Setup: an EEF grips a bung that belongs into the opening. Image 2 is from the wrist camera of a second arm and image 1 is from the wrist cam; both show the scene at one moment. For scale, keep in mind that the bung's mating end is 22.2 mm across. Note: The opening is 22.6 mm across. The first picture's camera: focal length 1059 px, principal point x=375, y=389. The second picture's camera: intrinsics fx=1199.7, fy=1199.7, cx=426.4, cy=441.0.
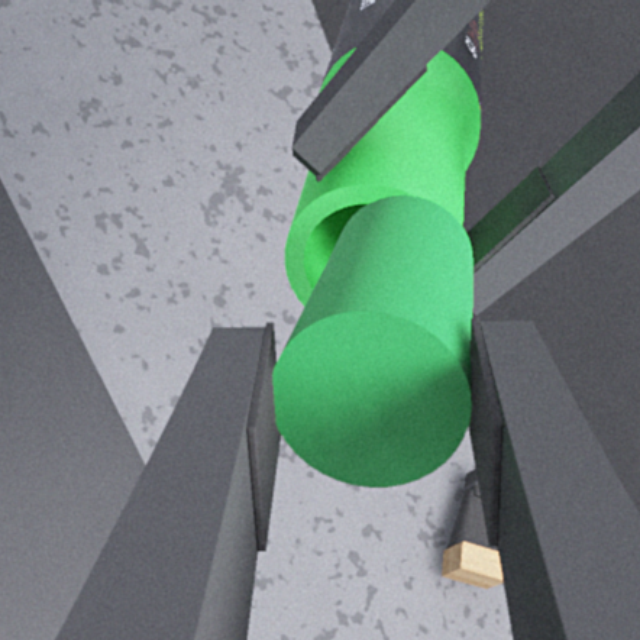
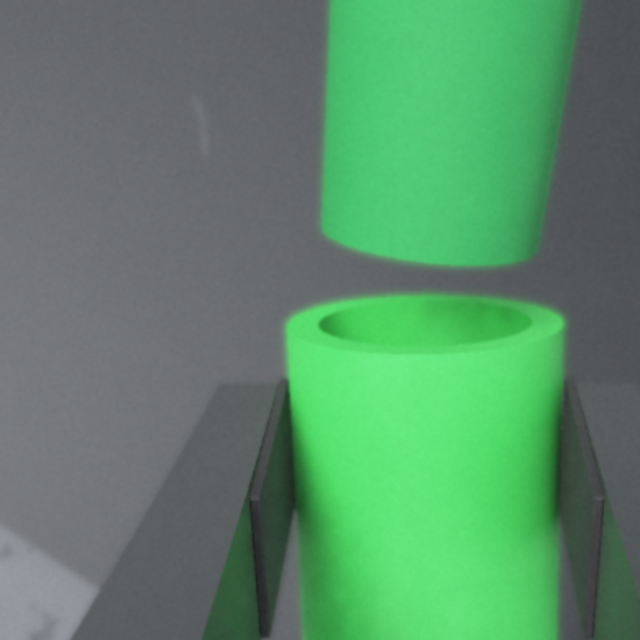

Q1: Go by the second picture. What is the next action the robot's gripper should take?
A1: Tilt the bung's tail end 7° to the left and 5° further from the camera, pivoting on its tip. Shift the bung 1 mm to the left and 9 mm further from the camera. Then slide it straight in.
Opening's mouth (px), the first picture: x=371, y=265
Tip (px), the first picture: x=404, y=260
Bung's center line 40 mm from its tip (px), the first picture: x=374, y=385
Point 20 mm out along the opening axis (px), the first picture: x=359, y=332
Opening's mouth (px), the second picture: x=425, y=321
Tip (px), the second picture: x=429, y=236
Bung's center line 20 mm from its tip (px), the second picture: x=453, y=15
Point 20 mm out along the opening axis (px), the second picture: x=422, y=125
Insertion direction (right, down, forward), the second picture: [0.01, 0.95, 0.31]
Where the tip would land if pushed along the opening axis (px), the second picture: x=431, y=341
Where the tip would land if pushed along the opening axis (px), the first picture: x=408, y=228
